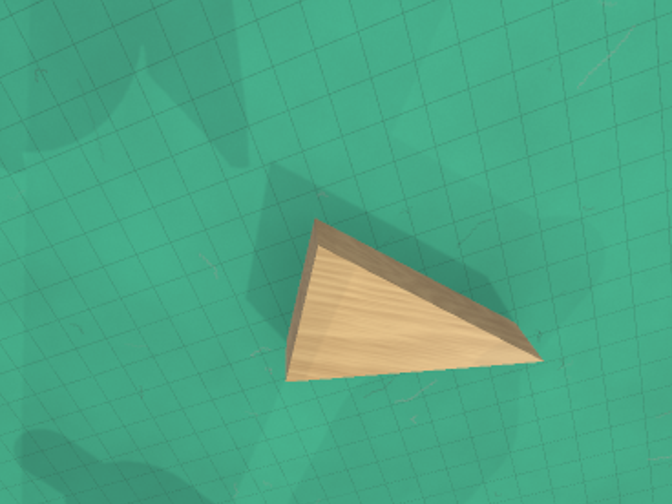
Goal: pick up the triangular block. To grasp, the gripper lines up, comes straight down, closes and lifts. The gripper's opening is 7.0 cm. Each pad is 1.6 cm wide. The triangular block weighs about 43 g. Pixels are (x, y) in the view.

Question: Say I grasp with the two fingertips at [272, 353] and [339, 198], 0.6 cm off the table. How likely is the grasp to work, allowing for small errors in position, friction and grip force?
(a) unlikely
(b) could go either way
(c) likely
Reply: b
